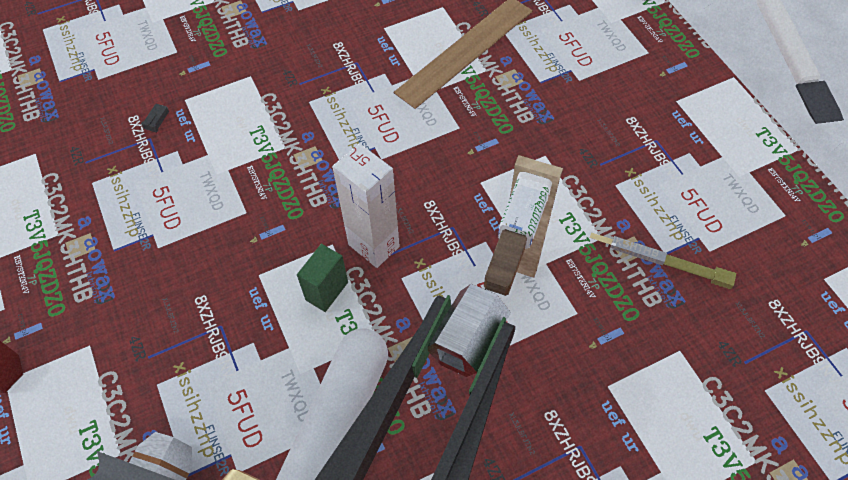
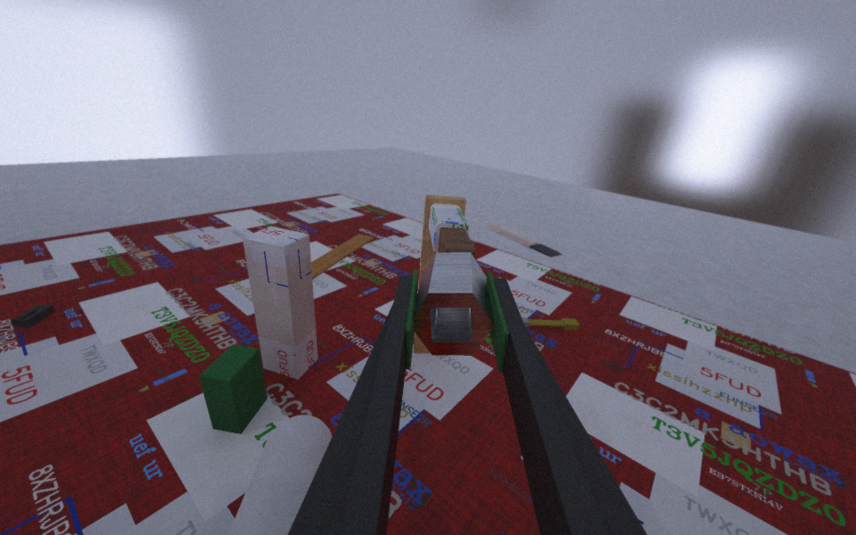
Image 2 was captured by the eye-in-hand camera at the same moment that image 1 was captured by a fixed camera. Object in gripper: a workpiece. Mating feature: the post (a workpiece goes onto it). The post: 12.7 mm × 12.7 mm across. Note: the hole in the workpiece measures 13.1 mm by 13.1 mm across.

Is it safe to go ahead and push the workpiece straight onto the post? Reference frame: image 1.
No. Tilt the workpiece's back end 9° right, pivoting on its leading end. Turn it 8° clockwise, as seen from its back end. Move the workpiece 2.4 mm right and 4.2 mm to the near side. Then push it straight on.

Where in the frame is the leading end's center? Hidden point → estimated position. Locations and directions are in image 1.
[485, 301]

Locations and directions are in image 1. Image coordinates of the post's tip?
[495, 288]

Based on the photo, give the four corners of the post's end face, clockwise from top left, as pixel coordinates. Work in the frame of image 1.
[485, 279], [507, 287], [505, 296], [484, 289]

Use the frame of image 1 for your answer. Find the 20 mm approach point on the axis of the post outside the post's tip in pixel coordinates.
[482, 324]

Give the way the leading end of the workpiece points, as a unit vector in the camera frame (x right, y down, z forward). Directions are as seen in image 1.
[0.50, -0.75, 0.44]

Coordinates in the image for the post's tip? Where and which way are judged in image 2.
[459, 264]

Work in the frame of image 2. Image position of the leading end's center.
[454, 279]

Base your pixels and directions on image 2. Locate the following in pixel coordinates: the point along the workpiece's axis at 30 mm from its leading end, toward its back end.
[451, 318]

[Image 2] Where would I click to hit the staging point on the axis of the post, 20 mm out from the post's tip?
[467, 287]

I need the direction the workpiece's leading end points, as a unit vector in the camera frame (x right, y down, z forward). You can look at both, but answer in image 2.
[0.08, -0.42, 0.90]

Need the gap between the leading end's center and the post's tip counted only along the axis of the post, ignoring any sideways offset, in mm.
6.2 mm

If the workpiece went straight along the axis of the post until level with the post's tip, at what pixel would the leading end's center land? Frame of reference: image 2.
[452, 272]

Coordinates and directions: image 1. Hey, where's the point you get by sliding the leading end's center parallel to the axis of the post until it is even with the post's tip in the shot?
[489, 290]

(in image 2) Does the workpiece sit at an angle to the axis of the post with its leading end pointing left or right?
Right

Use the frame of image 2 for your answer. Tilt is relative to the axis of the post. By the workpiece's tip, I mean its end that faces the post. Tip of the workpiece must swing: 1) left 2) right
1
